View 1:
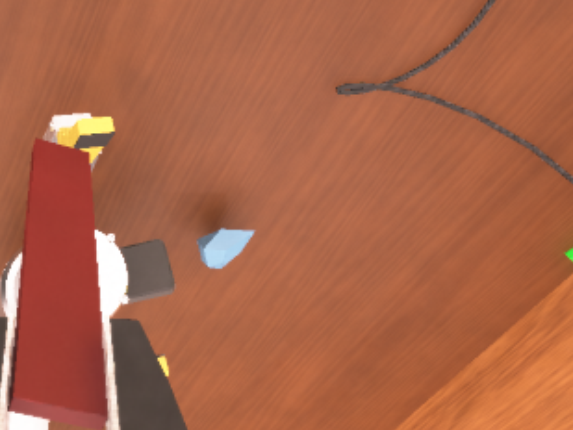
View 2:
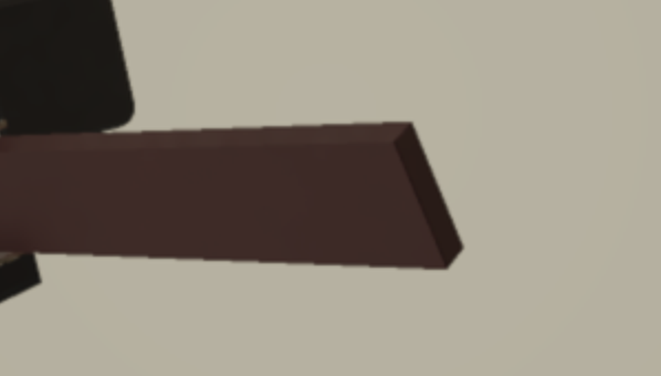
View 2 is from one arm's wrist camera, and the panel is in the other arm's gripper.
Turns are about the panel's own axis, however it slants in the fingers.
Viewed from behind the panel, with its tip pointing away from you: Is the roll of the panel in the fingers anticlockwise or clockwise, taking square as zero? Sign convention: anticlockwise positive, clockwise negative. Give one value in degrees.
-16.4

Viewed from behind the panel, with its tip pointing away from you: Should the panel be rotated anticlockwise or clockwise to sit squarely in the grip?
anticlockwise

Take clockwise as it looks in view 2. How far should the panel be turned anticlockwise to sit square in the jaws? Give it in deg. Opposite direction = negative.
-16.4

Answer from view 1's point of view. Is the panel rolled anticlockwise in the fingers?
no
